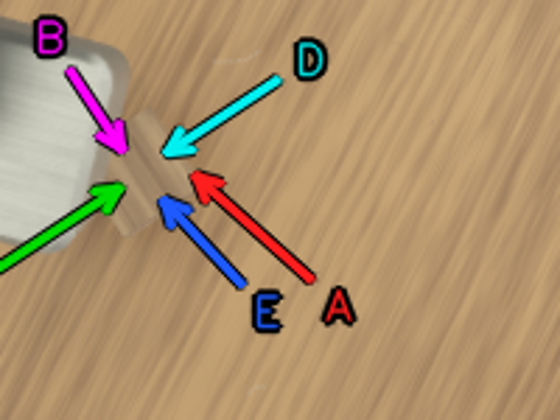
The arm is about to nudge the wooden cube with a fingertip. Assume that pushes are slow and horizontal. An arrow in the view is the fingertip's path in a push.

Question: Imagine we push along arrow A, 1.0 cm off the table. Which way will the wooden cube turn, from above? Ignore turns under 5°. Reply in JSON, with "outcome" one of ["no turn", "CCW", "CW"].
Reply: {"outcome": "CCW"}
